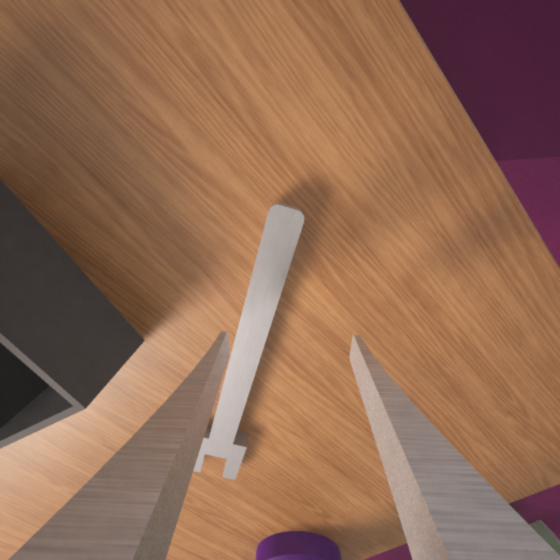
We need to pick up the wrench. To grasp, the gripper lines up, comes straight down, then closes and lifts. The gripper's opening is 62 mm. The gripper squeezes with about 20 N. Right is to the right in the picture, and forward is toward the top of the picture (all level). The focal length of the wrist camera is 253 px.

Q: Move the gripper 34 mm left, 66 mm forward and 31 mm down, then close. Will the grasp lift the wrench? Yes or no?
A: No
